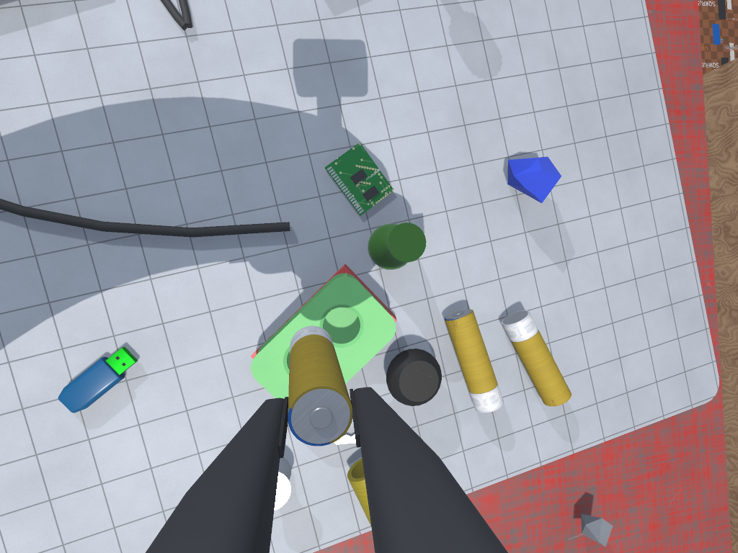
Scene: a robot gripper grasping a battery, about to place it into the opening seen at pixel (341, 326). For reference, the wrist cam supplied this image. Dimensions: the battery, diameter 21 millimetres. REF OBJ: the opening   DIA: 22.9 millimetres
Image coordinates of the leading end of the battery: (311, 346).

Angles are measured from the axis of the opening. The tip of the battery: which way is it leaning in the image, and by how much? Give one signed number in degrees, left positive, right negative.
4.8°

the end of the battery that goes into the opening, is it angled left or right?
left

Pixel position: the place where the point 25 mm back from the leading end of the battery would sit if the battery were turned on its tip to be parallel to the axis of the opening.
(309, 361)

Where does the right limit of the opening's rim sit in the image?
(360, 325)

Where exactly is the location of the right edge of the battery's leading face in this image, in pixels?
(332, 345)

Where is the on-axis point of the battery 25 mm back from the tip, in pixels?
(314, 364)

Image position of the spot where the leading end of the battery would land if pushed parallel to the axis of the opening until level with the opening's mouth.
(314, 326)

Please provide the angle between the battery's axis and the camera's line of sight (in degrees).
18.9

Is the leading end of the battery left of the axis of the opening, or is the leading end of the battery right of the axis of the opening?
Left

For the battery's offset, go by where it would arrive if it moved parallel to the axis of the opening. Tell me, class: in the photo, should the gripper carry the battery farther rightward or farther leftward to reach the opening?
It should carry it farther rightward.

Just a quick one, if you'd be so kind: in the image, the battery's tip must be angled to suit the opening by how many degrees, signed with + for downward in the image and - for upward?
+3.3°

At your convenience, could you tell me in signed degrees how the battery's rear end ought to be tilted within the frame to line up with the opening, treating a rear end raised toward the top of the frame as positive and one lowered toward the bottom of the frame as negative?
+3.3°

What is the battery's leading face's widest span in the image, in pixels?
43

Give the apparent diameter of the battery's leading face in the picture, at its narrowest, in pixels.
40

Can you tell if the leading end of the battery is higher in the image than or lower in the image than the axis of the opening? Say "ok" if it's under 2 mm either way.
ok

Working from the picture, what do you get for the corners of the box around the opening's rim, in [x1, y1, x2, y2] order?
[323, 307, 360, 344]

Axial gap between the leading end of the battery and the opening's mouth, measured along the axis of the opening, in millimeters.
Can't tell exactly from nearly end-on: probably 33 to 59 mm. A look from the side would help.

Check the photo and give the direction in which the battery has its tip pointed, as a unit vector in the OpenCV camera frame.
[-0.18, -0.15, 0.97]

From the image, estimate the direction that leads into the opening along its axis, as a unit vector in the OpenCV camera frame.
[-0.10, -0.10, 0.99]

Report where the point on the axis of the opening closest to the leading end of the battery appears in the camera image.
(344, 346)
